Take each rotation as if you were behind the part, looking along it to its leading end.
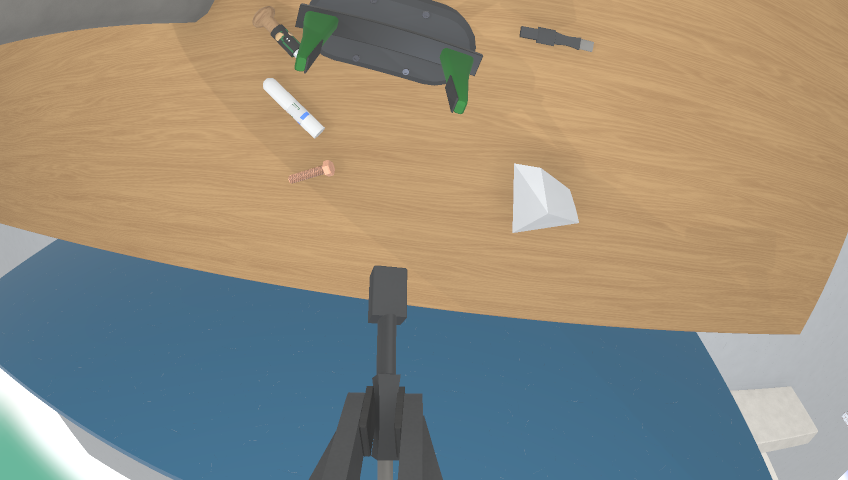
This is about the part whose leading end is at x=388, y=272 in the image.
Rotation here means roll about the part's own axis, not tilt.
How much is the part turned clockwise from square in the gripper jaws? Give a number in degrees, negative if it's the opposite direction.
16
